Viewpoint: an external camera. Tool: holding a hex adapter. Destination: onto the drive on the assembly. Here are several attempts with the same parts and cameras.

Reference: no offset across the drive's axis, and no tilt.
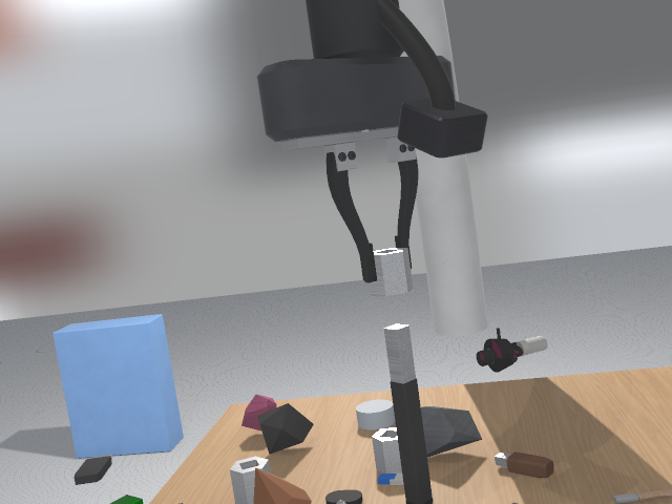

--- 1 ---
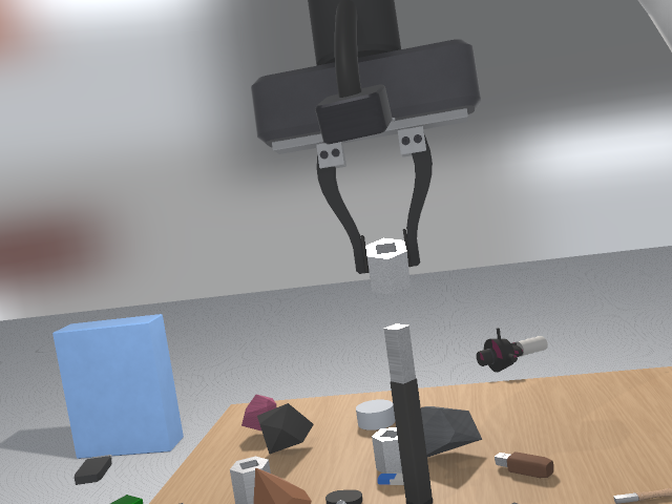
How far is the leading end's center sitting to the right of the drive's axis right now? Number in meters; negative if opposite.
0.000
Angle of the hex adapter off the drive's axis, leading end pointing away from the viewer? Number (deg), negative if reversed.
21
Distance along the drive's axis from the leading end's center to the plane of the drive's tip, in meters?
0.029 m

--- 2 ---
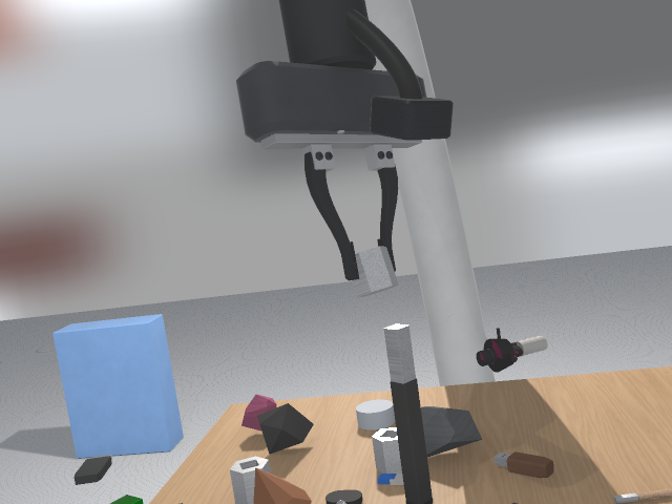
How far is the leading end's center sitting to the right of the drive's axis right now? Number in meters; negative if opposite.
-0.009
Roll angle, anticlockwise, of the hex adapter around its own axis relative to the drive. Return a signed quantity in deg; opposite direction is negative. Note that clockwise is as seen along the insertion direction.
0
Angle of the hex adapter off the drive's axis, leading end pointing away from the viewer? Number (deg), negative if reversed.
-14
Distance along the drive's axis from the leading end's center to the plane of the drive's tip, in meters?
0.025 m
